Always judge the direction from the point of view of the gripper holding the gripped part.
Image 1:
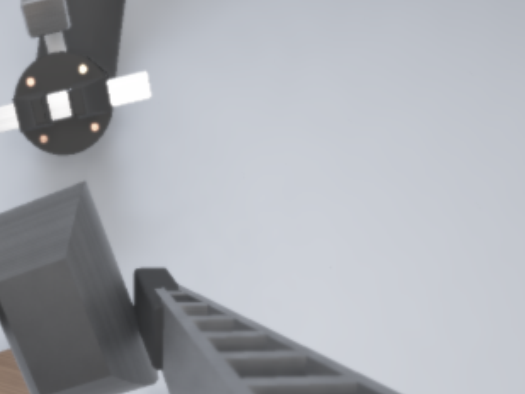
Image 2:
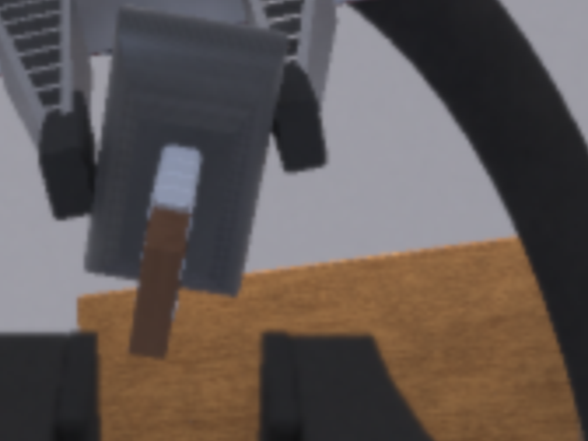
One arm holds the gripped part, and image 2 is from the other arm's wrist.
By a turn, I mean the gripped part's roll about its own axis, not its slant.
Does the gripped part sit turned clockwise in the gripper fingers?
no
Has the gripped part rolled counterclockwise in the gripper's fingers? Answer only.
yes
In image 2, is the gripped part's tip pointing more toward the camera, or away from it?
toward
